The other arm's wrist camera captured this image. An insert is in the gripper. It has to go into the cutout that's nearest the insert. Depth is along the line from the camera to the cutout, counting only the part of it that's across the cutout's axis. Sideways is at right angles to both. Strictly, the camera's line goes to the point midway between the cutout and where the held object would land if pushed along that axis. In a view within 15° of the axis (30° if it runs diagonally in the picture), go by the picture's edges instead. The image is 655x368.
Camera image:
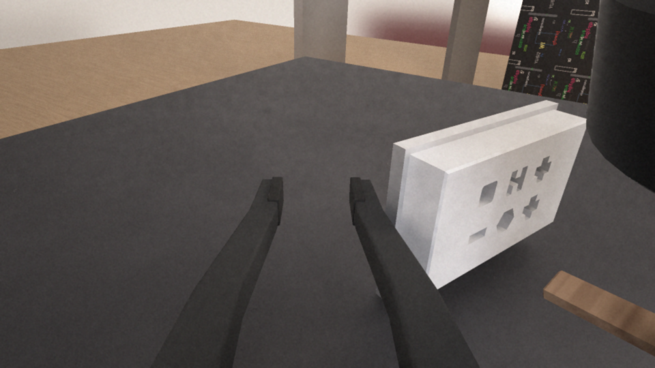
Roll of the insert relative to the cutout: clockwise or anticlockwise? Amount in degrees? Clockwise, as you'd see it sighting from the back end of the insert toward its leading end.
16° anticlockwise
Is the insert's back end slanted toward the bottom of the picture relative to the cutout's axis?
no
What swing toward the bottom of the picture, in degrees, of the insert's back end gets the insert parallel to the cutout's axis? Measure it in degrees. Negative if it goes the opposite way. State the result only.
5
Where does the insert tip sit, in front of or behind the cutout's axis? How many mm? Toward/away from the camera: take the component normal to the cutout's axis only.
1 mm in front
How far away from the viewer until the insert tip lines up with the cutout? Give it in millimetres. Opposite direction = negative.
1
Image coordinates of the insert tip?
(550, 283)
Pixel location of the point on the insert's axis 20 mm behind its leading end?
(605, 310)
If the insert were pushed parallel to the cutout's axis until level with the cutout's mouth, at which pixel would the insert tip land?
(474, 238)
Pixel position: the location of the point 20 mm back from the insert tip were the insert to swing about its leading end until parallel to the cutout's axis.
(603, 314)
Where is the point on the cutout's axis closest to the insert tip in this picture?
(553, 280)
